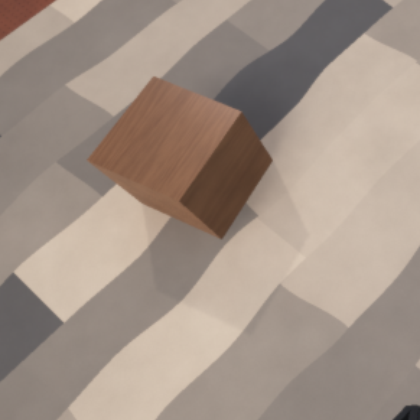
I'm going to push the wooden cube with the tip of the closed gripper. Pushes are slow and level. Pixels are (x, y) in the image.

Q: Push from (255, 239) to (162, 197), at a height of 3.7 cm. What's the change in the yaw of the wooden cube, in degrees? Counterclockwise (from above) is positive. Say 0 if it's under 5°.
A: -30
